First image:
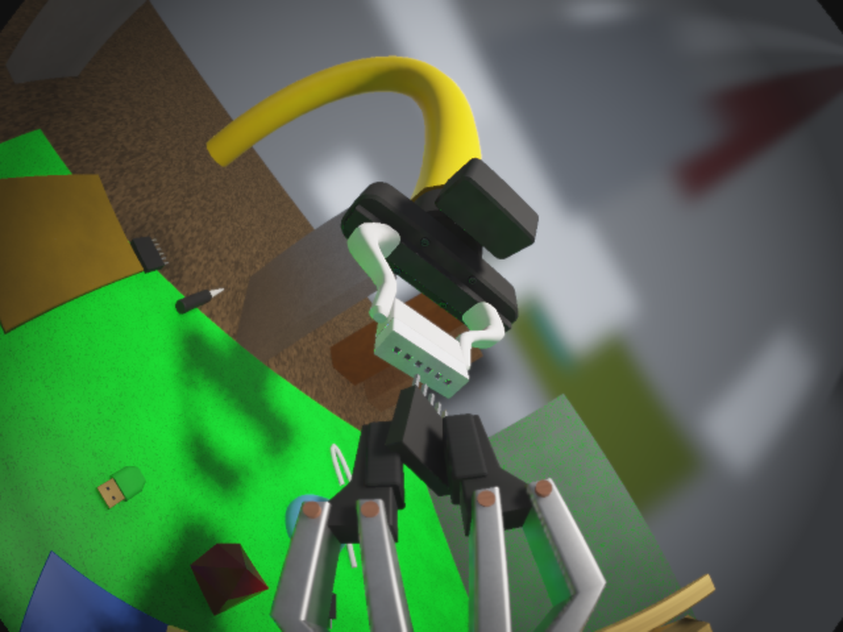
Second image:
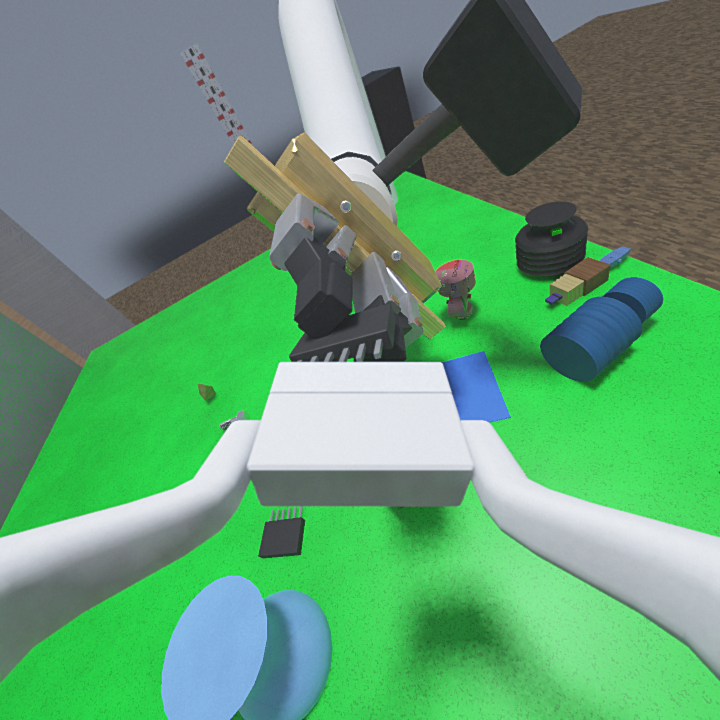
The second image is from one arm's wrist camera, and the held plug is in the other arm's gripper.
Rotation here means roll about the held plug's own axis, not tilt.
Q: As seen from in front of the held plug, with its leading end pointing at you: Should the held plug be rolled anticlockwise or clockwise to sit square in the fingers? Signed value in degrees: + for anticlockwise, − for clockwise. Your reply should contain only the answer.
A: 28
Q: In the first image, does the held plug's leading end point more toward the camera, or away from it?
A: Away
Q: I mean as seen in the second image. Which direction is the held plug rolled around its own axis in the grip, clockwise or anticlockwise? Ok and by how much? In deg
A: 28 degrees clockwise
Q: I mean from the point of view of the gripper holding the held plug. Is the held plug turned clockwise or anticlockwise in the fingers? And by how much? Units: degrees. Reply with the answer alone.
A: 28 degrees anticlockwise
